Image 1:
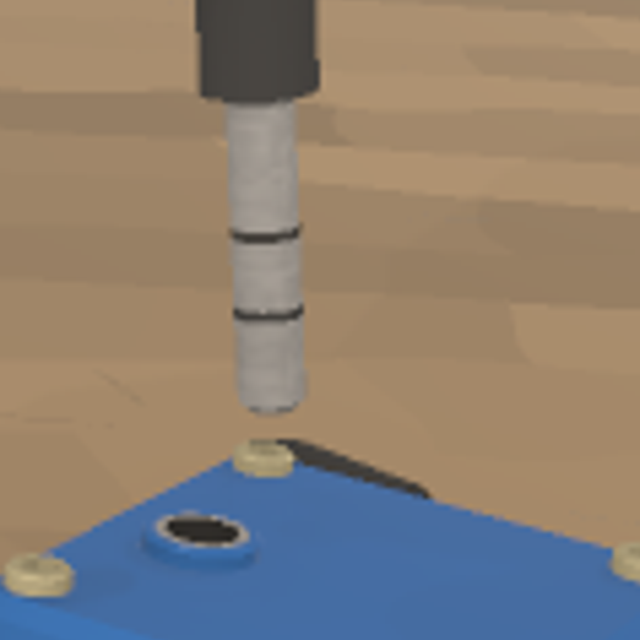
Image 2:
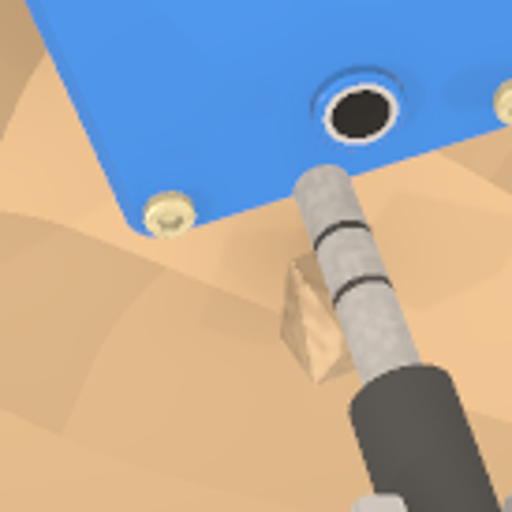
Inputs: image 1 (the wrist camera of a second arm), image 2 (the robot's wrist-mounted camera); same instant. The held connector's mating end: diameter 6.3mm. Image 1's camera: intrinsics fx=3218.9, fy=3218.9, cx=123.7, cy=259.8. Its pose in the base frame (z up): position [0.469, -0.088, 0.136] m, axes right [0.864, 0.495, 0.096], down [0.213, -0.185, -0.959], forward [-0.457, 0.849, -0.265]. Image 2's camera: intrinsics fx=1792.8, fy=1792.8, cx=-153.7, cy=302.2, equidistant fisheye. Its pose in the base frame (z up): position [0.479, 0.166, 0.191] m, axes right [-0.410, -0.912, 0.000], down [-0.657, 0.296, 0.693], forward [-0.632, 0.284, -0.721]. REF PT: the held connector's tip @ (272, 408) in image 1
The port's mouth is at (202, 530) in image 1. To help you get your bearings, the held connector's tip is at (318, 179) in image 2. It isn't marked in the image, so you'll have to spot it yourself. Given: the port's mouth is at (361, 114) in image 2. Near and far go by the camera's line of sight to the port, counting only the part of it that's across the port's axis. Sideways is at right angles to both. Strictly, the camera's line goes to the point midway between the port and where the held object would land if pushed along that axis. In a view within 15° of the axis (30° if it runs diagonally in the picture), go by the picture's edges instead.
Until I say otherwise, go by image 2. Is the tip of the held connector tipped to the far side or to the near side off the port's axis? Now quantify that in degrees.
7.8° to the near side
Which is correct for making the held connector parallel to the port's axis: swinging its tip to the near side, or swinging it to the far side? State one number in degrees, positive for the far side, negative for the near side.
7.8
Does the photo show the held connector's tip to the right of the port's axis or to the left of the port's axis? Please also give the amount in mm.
6.7 mm left
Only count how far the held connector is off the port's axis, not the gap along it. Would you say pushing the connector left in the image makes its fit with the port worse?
Yes
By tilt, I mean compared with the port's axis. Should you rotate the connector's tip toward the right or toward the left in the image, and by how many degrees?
Toward the right, 3.2°
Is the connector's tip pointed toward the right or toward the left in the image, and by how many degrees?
Toward the left, 3.2°
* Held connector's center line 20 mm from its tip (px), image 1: (263, 198)
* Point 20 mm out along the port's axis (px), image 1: (224, 323)
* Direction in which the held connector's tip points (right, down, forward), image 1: [0.05, 0.97, 0.25]
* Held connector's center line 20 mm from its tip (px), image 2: (372, 320)
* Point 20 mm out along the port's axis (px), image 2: (401, 231)
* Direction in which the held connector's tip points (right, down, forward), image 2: [-0.11, -0.76, 0.64]
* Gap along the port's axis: 11.0 mm
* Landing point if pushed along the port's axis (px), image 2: (299, 116)
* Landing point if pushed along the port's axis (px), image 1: (259, 519)
